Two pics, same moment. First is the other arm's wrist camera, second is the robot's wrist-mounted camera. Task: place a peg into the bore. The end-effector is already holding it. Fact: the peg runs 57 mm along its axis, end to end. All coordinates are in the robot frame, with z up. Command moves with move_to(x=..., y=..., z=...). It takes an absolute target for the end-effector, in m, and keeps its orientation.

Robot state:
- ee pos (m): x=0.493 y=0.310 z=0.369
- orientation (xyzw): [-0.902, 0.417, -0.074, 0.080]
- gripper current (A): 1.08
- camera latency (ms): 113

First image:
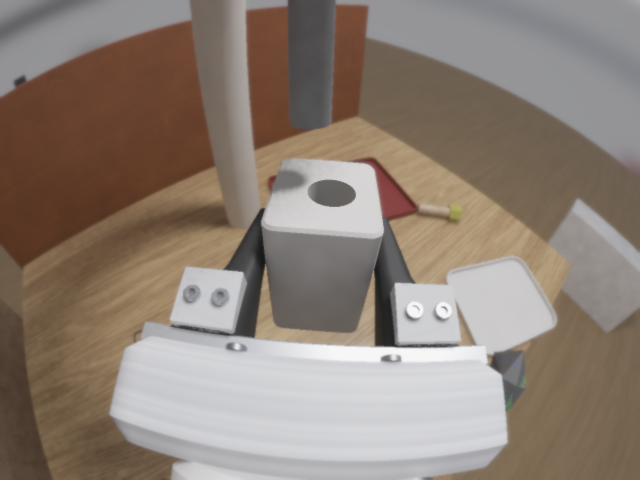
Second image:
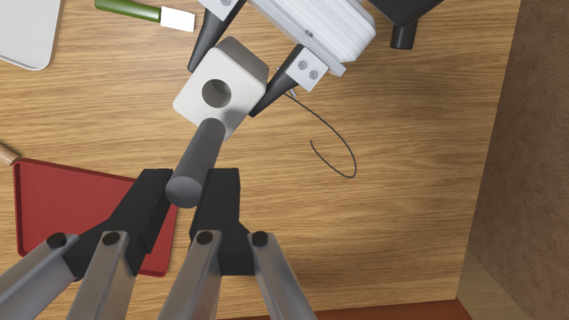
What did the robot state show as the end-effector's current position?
x=0.493 y=0.310 z=0.369
